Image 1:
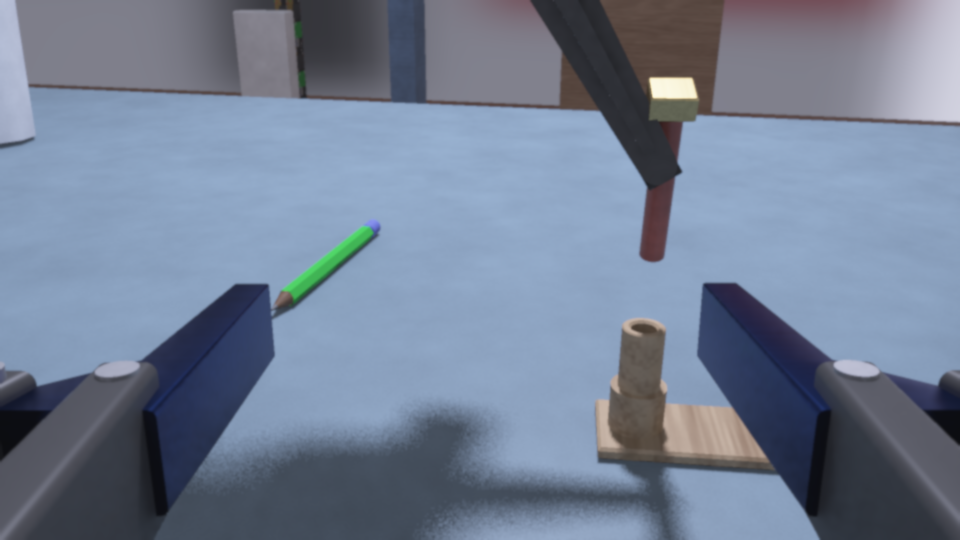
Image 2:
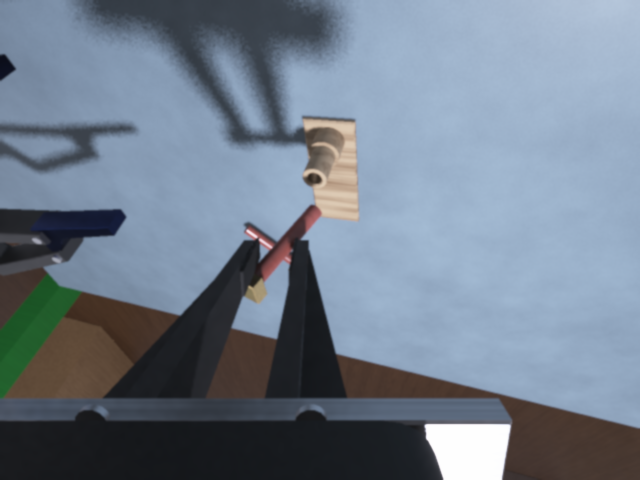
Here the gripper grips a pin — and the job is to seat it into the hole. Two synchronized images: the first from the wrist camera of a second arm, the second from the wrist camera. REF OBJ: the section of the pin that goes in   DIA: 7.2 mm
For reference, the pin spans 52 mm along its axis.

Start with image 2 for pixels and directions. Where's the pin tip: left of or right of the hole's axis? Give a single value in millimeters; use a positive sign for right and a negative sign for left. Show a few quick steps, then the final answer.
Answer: Leading end at (315, 210), hole at (314, 179)
Gap along the axis ≈ 20.0 mm
Pushed straight in, it lands at (325, 182)
Its miss has a component of 11.9 px right
Scale that way ≈ 2.03 px/mm
Offset = 11.9 / 2.03 = 5.9 mm
=> +5.9
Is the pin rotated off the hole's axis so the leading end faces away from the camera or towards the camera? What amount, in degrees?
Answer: towards, 6 degrees
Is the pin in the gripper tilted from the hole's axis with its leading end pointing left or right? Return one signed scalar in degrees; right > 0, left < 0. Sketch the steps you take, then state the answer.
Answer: Leading end at (315, 210)
30 mm back along its center line: (276, 254)
If it were straight, that would be at (296, 260)
The difference has a component of 20.7 px left
At about 2.37 px/mm, that's 20.7 / 2.37 = 8.7 mm
Its rear end leans asin(8.7 / 30) = 17° that way, so its leading end points right
=> +17
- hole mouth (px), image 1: (644, 326)
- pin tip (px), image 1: (651, 254)
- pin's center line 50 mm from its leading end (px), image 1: (672, 93)
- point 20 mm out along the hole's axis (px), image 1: (650, 261)
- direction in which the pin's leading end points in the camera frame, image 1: [0.04, 0.77, 0.64]
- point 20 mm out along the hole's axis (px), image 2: (302, 207)
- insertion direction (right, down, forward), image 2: [0.25, -0.75, 0.61]
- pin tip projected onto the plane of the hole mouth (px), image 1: (645, 318)
